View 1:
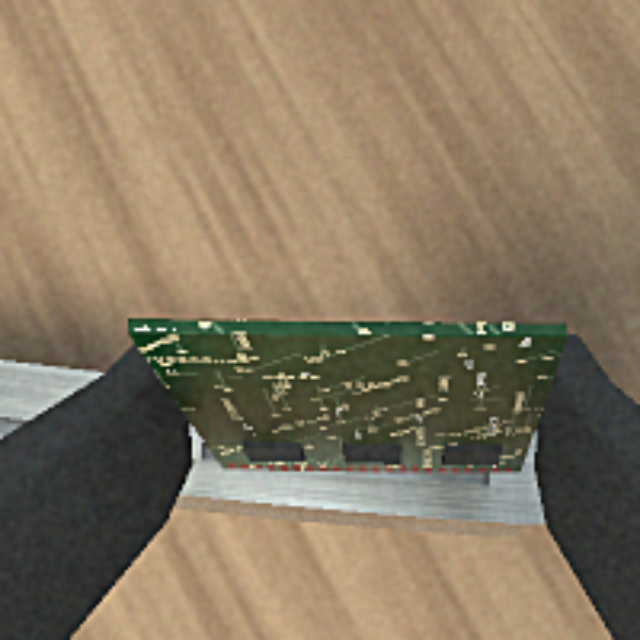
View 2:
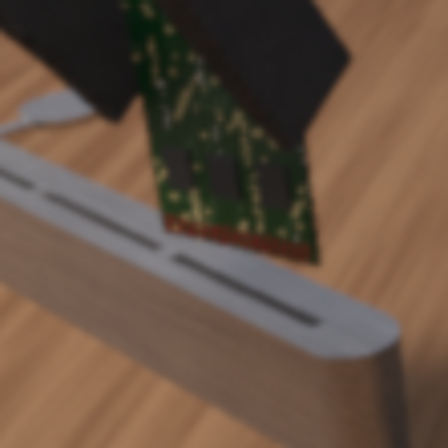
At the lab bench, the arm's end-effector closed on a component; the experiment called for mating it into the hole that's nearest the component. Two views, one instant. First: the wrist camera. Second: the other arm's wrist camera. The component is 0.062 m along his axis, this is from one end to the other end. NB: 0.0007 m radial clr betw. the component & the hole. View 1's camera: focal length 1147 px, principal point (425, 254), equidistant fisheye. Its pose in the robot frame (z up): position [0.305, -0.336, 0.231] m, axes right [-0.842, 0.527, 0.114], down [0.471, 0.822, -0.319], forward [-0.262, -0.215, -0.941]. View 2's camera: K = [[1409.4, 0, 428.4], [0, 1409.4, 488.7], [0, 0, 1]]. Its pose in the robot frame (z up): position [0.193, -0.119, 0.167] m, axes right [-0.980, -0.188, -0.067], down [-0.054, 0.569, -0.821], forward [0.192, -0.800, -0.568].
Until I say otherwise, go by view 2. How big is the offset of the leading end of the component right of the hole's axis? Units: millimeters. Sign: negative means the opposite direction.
0.5
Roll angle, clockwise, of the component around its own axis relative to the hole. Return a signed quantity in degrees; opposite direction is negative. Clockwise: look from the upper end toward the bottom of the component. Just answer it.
-3
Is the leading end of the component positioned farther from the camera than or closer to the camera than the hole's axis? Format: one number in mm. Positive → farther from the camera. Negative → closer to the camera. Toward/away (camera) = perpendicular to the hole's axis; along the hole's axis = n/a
-3.8
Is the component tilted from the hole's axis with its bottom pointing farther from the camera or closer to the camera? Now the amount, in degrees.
Closer, 8°
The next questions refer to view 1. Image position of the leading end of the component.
(371, 467)
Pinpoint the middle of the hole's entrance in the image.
(346, 464)
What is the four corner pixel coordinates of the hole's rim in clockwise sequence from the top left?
(202, 440), (490, 466), (489, 485), (200, 459)
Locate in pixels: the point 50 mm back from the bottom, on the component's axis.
(351, 365)
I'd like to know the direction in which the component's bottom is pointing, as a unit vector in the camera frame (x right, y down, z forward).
[0.00, 0.41, 0.91]
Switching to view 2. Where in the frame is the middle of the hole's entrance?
(242, 288)
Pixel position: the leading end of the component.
(238, 248)
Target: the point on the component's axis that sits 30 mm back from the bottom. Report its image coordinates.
(214, 85)
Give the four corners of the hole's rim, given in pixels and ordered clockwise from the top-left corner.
(166, 257), (179, 252), (325, 322), (312, 328)
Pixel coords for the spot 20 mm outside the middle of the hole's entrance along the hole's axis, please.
(226, 191)
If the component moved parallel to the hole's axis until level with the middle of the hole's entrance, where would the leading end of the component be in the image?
(246, 296)
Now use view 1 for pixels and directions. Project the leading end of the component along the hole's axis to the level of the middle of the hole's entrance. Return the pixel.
(366, 476)
